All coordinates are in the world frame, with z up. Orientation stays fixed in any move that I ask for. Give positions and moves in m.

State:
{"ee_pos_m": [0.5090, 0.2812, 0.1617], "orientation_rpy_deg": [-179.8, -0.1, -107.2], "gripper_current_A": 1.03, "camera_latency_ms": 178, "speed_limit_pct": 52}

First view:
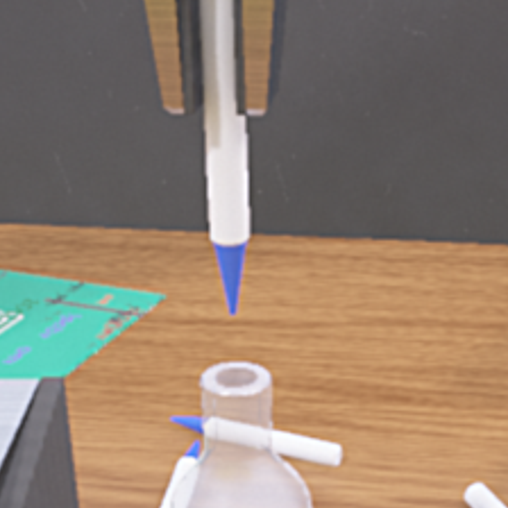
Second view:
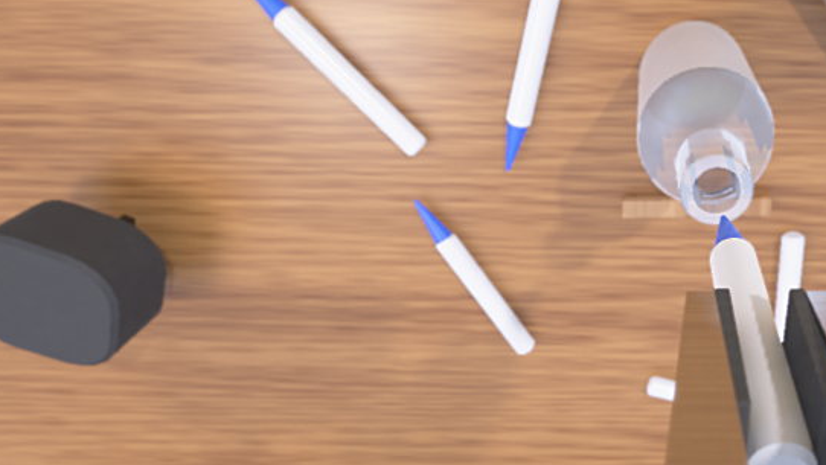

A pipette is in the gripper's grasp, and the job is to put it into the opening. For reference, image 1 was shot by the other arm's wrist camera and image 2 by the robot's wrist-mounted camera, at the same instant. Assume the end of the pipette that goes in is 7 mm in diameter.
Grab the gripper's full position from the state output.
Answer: [0.5090, 0.2812, 0.1617]
